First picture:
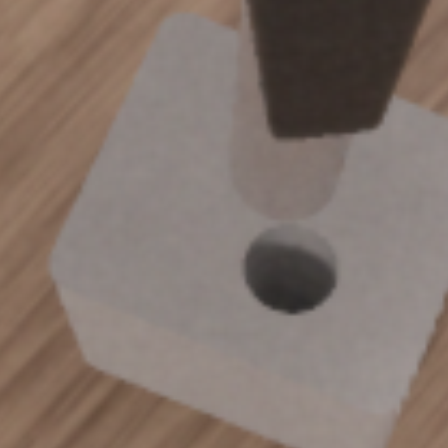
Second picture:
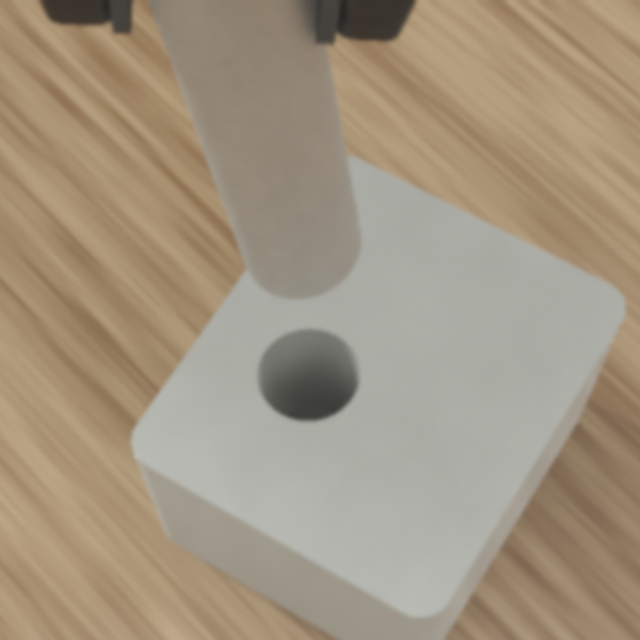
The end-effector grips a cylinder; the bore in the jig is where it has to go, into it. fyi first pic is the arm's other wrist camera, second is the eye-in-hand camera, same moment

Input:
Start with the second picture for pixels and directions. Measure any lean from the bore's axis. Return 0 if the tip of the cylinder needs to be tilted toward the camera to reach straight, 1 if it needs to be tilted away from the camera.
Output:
0
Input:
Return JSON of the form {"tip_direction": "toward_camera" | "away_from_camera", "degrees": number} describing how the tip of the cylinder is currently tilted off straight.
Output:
{"tip_direction": "away_from_camera", "degrees": 2.3}
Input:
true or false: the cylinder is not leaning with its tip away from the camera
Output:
false
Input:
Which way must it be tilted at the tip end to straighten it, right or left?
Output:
left
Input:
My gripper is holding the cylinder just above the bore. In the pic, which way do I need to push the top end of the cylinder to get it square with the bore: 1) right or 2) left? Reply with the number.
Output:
1
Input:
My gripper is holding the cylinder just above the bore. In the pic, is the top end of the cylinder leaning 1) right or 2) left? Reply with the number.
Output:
2
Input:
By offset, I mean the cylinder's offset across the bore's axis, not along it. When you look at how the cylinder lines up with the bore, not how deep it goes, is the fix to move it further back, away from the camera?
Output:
No
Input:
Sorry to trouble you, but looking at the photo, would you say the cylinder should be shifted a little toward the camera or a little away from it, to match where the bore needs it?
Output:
toward
